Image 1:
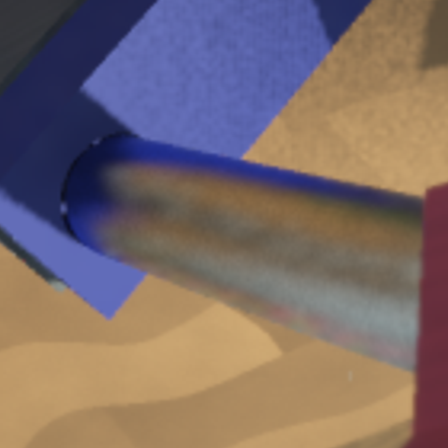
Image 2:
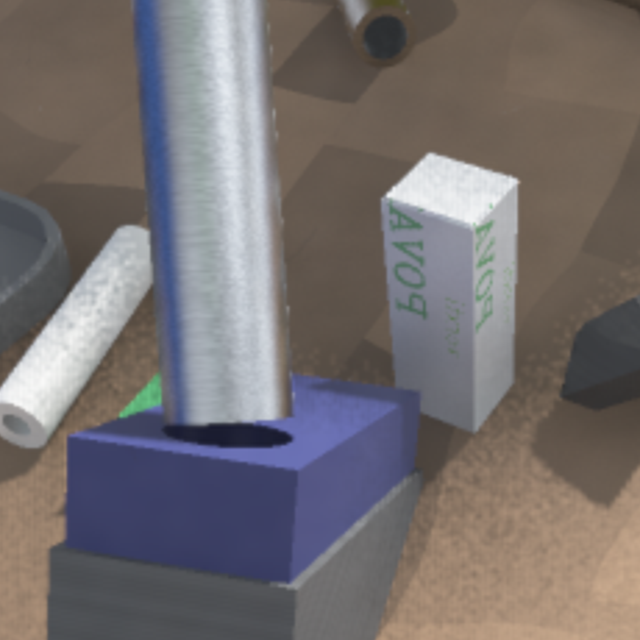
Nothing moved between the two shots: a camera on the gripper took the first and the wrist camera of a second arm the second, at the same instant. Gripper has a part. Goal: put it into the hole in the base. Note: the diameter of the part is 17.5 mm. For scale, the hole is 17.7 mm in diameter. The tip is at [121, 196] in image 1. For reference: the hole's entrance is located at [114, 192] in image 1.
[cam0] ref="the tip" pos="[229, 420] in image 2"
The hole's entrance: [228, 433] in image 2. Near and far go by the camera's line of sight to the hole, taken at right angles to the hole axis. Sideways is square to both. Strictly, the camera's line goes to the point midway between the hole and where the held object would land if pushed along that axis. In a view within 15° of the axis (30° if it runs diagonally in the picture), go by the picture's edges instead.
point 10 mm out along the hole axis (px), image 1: [152, 216]
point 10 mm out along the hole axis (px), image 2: [232, 360]
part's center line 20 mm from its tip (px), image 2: [218, 270]
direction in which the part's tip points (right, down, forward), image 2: [0.05, 0.99, 0.12]
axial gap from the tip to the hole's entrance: 2 mm
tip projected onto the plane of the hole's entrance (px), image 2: [228, 433]
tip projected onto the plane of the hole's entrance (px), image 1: [114, 192]
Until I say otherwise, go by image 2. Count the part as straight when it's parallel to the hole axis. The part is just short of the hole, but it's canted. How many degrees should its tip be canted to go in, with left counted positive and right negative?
+7°
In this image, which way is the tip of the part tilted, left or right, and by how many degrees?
Right, 7 degrees
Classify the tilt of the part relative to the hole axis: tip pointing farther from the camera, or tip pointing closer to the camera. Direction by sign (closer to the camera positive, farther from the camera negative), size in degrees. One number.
9
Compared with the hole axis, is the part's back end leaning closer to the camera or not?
no
